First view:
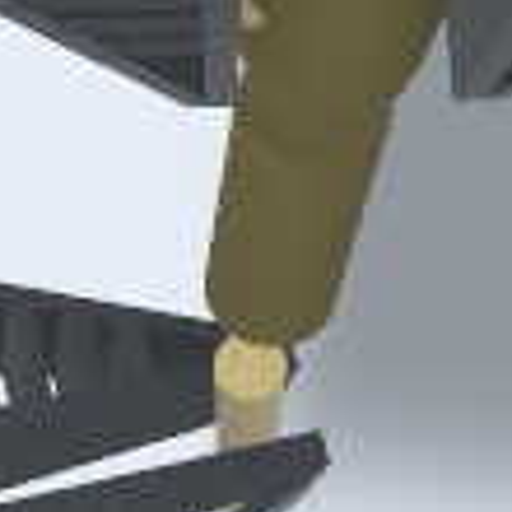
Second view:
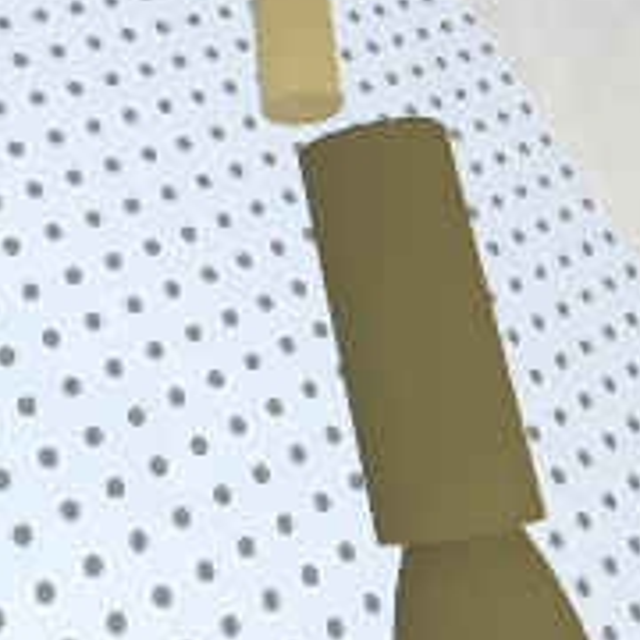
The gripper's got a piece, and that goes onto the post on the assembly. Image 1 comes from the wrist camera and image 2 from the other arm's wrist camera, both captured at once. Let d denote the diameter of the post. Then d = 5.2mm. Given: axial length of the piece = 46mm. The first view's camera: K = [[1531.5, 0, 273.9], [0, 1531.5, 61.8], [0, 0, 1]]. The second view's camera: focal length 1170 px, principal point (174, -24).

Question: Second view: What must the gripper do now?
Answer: Tilt the piece's back end 6° left and 9° closer to the camera, pivoting on its leading end. Move the piece 4 mm left and 4 mm closer to the camera. Then guide it straight on.
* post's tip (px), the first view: (250, 364)
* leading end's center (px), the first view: (269, 290)
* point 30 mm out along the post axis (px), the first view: (256, 195)
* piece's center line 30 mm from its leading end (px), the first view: (330, 34)
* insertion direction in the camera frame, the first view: [-0.03, 0.49, 0.87]
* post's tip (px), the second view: (301, 109)
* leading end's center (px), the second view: (370, 139)
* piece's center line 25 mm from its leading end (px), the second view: (468, 560)
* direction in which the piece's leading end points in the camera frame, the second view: [-0.16, -0.91, 0.38]
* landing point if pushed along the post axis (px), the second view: (368, 124)
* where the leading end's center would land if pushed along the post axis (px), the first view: (269, 295)
